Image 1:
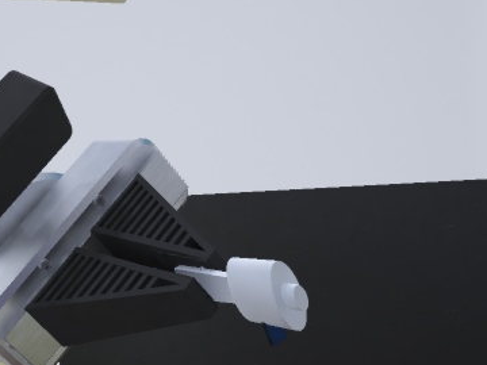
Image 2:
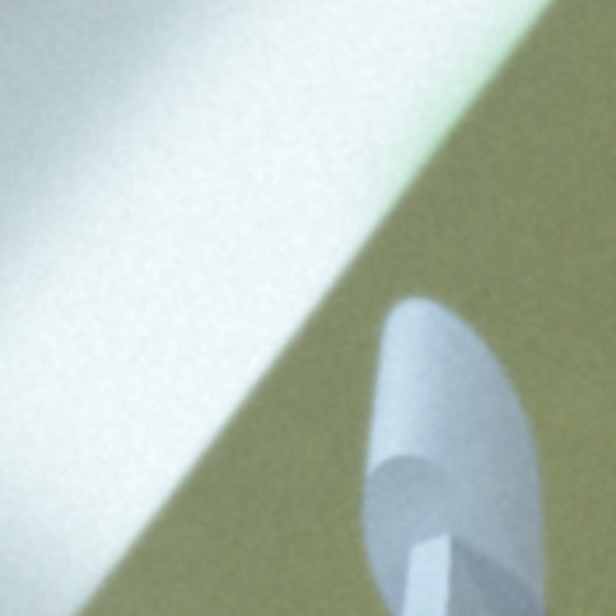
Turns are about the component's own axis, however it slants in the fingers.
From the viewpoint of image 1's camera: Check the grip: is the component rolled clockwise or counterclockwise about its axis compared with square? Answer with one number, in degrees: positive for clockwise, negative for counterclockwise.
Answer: 23.1
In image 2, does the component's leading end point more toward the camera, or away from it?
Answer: Away
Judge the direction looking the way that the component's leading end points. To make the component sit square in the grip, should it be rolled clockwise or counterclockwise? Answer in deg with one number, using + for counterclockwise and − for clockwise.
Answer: -23.1
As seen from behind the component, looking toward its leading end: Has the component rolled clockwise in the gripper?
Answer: No
